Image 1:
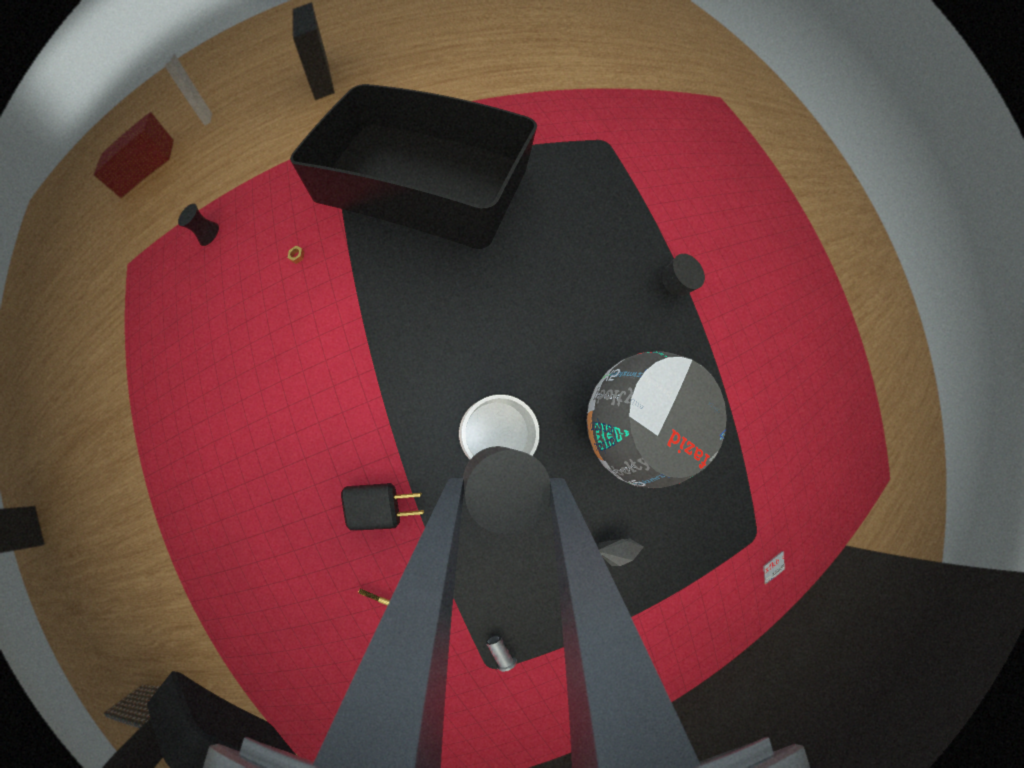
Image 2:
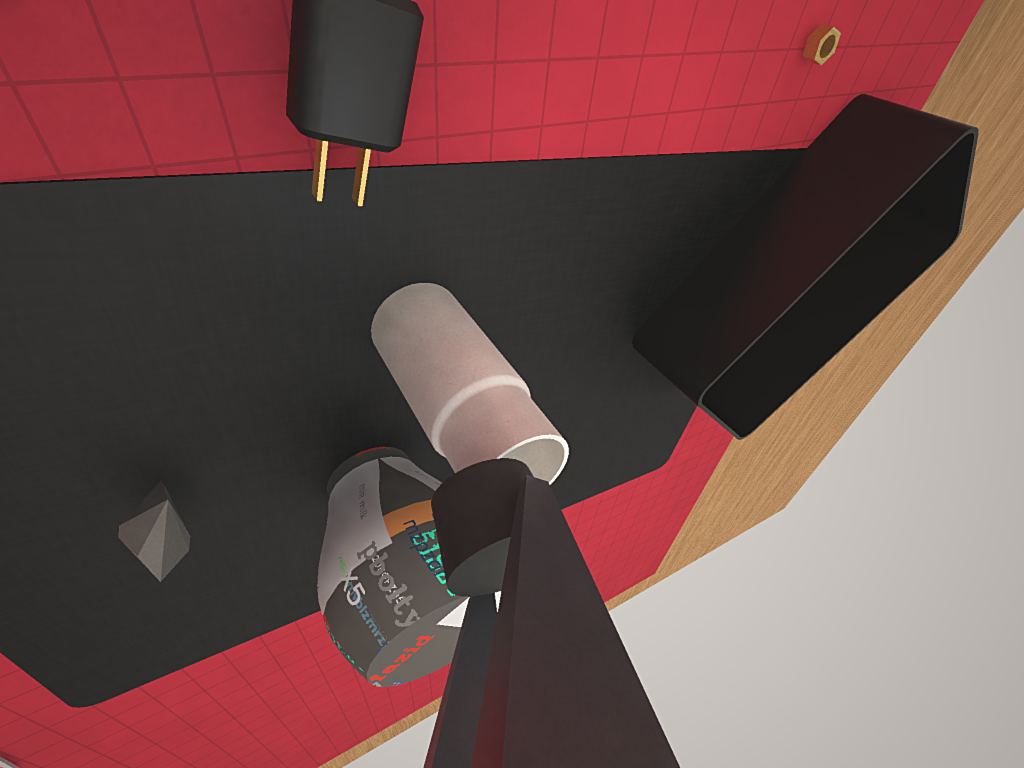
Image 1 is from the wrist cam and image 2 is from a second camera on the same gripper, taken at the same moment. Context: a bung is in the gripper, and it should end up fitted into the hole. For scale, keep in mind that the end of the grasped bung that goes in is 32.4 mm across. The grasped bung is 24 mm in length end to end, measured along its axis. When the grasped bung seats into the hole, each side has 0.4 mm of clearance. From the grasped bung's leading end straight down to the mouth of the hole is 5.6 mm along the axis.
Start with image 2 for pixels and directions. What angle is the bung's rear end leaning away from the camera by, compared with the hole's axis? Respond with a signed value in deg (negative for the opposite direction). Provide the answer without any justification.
0.3
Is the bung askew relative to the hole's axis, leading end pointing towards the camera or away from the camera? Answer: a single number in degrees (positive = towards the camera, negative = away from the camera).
0.3
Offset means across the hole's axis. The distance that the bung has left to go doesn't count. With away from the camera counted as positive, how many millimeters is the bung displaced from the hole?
-16.5 mm
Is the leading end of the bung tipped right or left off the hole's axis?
Right
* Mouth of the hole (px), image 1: (501, 433)
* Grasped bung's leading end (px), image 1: (496, 479)
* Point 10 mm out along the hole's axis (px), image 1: (503, 433)
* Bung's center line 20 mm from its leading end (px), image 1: (507, 490)
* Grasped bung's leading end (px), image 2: (481, 490)
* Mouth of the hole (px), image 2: (522, 475)
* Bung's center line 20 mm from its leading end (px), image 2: (505, 552)
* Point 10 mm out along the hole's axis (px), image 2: (538, 498)
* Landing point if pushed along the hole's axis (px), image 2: (473, 476)
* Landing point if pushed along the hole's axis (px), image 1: (495, 477)
